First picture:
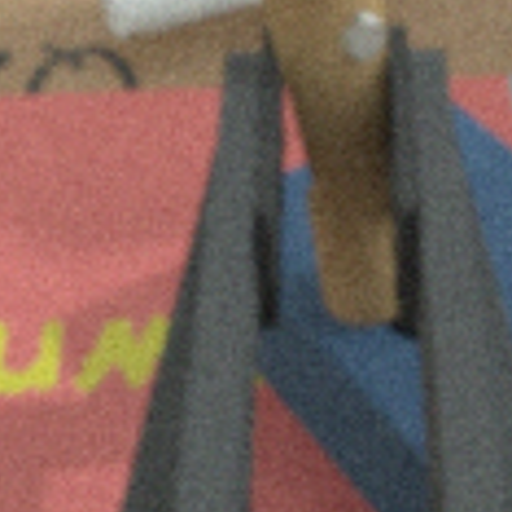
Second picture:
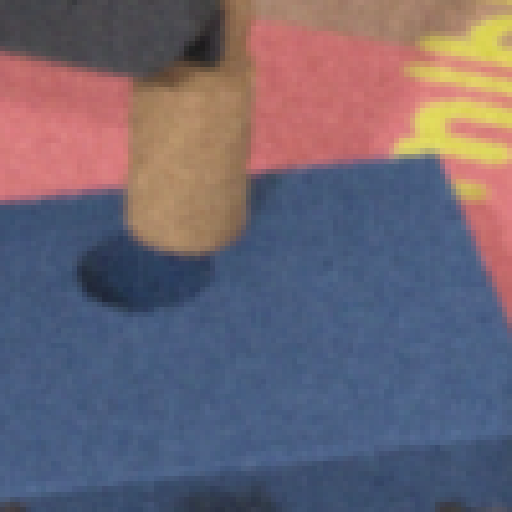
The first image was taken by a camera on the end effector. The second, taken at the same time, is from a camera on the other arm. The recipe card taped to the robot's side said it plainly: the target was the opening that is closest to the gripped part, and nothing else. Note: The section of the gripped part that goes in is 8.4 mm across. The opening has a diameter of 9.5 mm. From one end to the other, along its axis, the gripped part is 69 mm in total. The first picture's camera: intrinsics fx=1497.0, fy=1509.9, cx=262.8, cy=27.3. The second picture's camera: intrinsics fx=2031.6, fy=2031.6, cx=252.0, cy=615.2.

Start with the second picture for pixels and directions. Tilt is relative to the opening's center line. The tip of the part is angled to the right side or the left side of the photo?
It is angled to the left side.

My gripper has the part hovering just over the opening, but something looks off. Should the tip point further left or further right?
Further right.

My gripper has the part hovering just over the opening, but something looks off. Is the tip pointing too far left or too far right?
Too far left.

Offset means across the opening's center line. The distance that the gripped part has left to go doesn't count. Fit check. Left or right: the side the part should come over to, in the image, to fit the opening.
Left

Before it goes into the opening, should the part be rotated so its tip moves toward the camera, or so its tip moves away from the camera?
It should be rotated so its tip moves away from the camera.

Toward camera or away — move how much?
4.2 mm toward the camera.

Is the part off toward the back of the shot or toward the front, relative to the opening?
Toward the back
